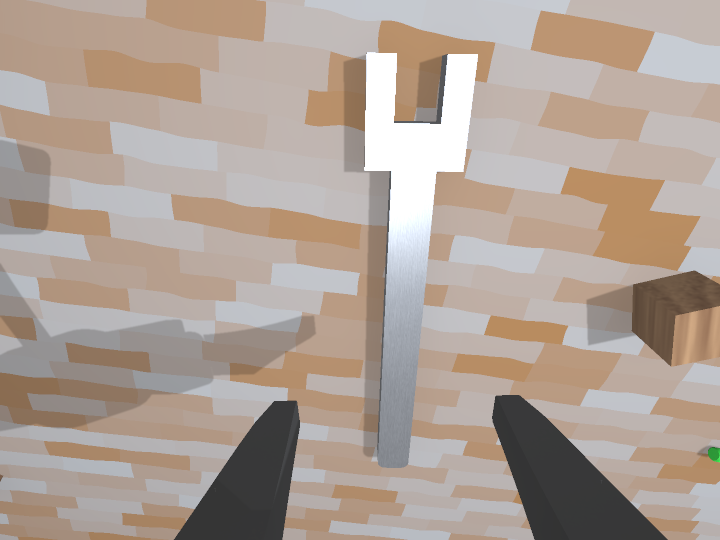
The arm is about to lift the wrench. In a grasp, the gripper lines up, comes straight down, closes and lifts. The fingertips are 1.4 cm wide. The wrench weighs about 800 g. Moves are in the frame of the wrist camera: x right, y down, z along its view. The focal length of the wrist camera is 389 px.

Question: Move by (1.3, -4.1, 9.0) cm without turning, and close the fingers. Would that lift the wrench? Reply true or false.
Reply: true

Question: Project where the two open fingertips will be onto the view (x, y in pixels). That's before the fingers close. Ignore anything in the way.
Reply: (343, 291) and (465, 288)

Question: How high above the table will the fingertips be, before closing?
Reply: 0.8 cm

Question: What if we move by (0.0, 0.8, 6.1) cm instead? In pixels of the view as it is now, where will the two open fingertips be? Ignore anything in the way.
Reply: (316, 385) and (454, 381)

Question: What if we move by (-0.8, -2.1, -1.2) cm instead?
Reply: (271, 365) and (483, 359)

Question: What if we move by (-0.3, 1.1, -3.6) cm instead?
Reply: (267, 492) and (524, 486)

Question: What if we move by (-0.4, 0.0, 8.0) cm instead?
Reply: (313, 362) and (439, 358)

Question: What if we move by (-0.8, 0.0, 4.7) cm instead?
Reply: (297, 377) and (445, 373)

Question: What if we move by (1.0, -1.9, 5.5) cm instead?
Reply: (333, 337) and (476, 333)

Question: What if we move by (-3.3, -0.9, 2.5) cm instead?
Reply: (234, 371) and (401, 367)

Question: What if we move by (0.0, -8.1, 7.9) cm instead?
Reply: (319, 226) and (447, 221)
